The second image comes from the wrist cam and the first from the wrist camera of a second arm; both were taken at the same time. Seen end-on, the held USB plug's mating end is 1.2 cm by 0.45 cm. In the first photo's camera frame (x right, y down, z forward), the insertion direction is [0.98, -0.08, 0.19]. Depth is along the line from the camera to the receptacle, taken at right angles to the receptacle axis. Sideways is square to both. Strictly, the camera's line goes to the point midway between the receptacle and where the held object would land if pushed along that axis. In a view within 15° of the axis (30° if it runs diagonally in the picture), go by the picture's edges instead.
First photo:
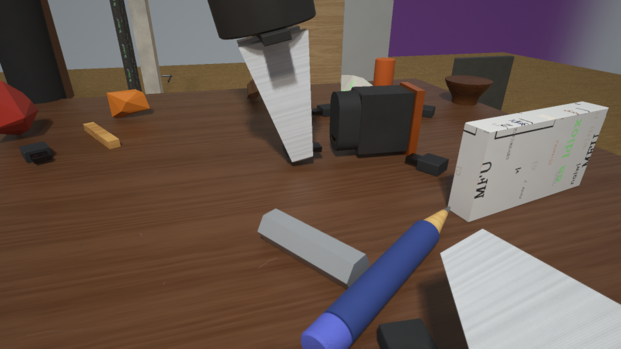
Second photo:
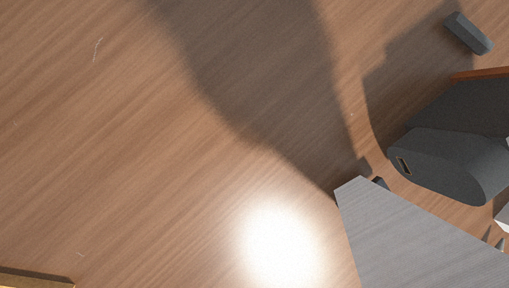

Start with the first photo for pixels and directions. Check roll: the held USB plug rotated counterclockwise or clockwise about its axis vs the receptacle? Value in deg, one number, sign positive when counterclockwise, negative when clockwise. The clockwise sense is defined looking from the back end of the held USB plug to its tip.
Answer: 0
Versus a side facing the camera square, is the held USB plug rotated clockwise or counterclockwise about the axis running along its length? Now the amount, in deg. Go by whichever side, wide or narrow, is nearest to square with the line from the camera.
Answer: Can't tell exactly from this view: somewhere between 33 deg clockwise and 0 deg. A closer look or another angle would help.
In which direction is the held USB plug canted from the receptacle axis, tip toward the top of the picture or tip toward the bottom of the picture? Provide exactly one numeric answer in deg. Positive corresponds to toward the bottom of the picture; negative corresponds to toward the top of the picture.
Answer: 2
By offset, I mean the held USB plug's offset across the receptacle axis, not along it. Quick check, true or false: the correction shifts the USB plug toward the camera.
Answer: False
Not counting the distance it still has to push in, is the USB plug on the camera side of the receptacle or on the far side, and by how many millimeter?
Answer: On the camera side, 3.1 mm.
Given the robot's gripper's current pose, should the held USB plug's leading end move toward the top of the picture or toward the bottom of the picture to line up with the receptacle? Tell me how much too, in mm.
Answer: Up, 6.4 mm
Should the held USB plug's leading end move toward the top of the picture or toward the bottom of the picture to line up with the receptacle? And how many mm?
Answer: Up, 6.4 mm
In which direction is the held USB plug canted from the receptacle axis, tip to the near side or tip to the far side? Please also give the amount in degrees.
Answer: Far side, 3 deg
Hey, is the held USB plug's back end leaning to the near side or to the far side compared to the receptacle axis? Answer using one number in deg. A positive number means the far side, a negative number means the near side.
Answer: -3
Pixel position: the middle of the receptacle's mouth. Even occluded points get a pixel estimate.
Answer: [333, 138]
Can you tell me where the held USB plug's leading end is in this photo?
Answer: [320, 147]
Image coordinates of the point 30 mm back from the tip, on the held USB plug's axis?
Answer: [285, 148]
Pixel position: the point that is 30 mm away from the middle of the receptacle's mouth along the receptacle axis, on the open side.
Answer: [299, 140]
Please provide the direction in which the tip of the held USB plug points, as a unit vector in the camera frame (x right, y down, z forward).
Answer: [0.97, -0.05, 0.24]
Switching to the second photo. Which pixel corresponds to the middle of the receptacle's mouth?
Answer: [403, 165]
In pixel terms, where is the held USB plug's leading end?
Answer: [384, 183]
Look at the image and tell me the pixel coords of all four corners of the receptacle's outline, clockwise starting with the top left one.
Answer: [396, 156], [402, 158], [411, 174], [404, 172]
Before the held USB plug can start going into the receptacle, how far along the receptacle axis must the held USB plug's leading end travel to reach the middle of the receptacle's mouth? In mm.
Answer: 13.2 mm
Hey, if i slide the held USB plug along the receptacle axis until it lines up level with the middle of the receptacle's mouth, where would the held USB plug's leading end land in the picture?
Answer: [401, 170]
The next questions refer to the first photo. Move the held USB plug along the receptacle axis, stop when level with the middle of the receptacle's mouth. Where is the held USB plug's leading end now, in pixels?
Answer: [335, 145]
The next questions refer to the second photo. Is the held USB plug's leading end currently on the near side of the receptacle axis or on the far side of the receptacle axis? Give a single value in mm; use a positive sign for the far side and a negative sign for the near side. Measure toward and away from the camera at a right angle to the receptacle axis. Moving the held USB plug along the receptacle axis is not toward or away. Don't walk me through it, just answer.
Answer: 7.1
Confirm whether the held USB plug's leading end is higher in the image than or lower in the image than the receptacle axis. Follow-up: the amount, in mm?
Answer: Lower, 0.9 mm
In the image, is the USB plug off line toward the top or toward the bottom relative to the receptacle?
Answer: Toward the bottom
